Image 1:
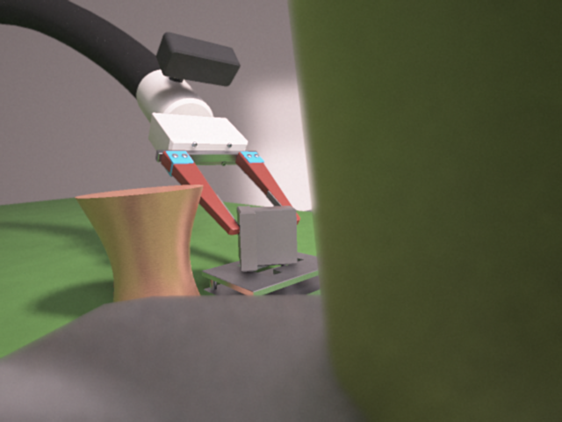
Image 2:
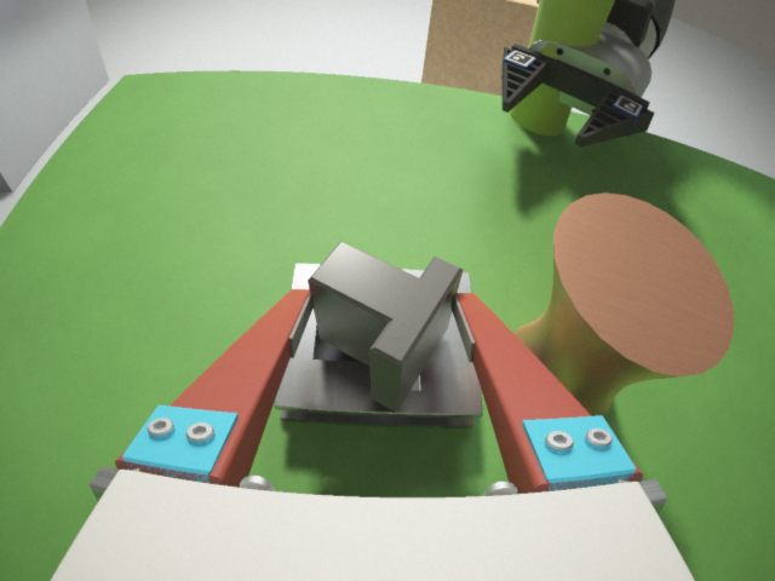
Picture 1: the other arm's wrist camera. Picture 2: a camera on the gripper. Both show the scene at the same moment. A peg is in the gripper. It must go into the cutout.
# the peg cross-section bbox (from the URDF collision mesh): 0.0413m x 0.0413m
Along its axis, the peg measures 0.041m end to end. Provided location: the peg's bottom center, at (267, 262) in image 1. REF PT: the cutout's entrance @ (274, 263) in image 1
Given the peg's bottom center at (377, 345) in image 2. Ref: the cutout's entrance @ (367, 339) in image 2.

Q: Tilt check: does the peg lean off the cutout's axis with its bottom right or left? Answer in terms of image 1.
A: left

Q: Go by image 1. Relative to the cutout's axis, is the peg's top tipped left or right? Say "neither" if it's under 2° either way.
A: right

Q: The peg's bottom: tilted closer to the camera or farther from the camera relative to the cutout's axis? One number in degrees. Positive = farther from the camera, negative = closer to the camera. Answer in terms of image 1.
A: -0.8

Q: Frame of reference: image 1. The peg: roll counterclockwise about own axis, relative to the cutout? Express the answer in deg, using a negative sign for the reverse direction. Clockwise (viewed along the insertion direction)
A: -29.7

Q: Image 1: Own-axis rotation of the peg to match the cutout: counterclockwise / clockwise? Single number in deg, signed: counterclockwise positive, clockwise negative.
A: 29.7
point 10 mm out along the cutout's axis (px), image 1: (273, 250)
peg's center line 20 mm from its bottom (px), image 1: (266, 236)
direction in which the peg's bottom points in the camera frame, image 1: [0.02, 0.99, 0.13]
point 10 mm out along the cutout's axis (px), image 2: (368, 327)
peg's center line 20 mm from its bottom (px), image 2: (377, 319)
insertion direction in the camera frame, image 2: [-0.07, 0.56, 0.83]
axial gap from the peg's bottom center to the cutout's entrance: 1.3 mm
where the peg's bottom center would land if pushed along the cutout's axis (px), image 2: (377, 347)
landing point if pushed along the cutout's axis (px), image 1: (267, 264)
